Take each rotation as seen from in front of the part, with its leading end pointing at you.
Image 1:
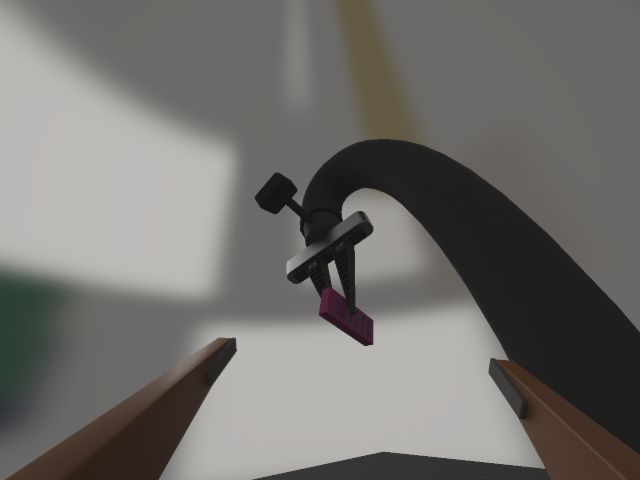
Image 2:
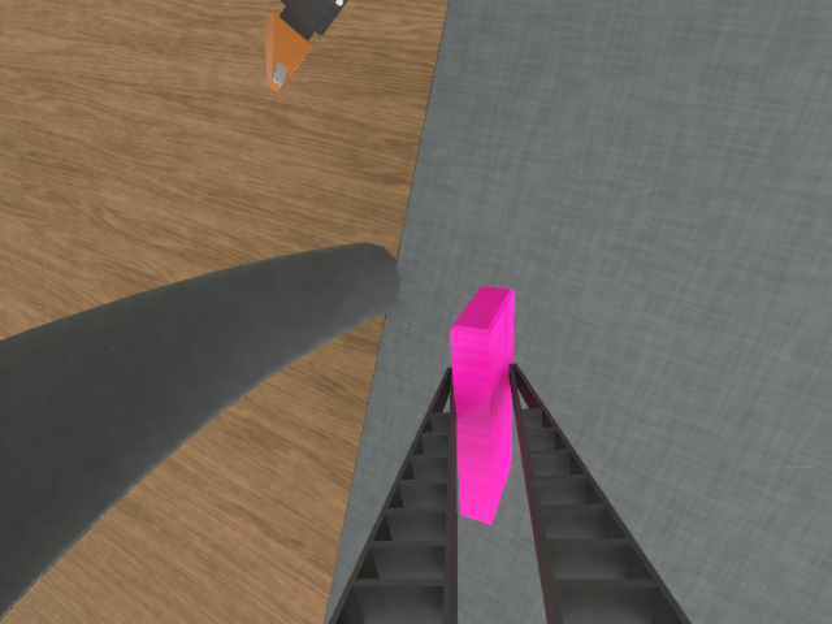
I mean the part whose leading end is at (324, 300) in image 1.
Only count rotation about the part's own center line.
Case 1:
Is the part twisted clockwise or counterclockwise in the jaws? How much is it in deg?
clockwise, 19 deg

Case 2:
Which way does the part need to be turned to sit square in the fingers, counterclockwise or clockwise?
counterclockwise
